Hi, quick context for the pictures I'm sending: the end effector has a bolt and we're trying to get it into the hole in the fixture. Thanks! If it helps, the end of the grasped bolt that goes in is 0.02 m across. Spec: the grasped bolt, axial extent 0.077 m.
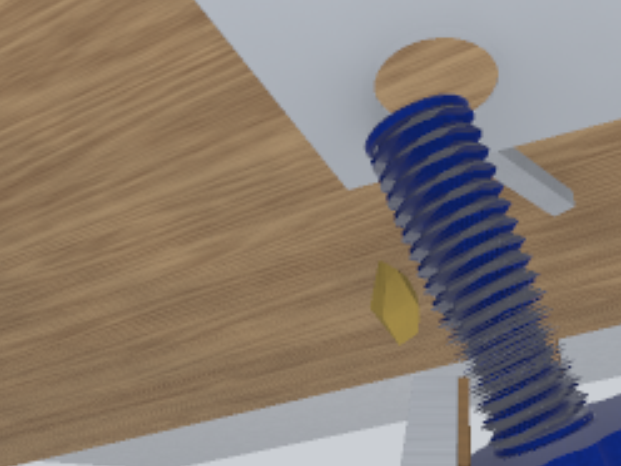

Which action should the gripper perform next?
Swing the bolt's tail end 15° left and 15° closer to the camera, pivoting on its tip. Move the bolt 4.4 mm right and 3.1 mm closer to the camera. Then push it straight in.
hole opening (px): (437, 91)
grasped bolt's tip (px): (415, 125)
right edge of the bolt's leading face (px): (464, 103)
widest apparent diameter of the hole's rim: 125 px
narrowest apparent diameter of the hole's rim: 87 px
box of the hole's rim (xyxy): [374, 42, 499, 131]
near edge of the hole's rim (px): (432, 43)
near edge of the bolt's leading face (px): (415, 101)
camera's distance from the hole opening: 11.9 cm
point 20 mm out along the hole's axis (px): (452, 200)
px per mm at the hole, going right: 6.0
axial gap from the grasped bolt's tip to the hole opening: 3.4 mm
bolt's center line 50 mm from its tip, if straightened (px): (453, 411)
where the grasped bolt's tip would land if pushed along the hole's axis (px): (413, 107)
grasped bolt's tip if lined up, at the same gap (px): (440, 109)
